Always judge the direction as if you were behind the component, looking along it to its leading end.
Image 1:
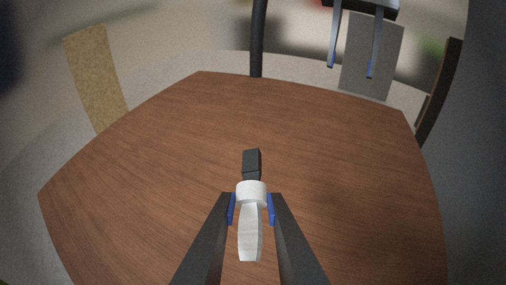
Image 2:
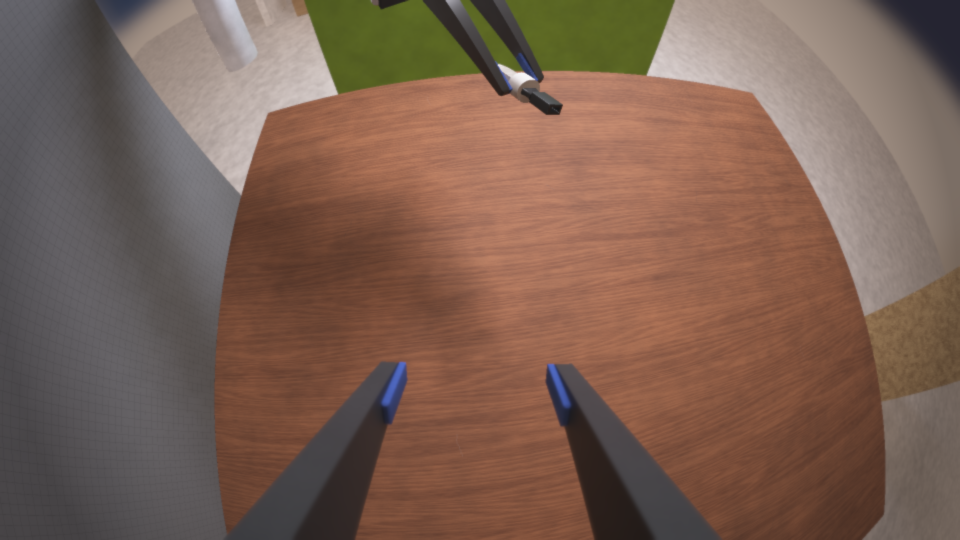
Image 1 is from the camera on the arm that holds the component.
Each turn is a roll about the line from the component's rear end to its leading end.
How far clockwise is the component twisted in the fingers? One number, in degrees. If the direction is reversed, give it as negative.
-19
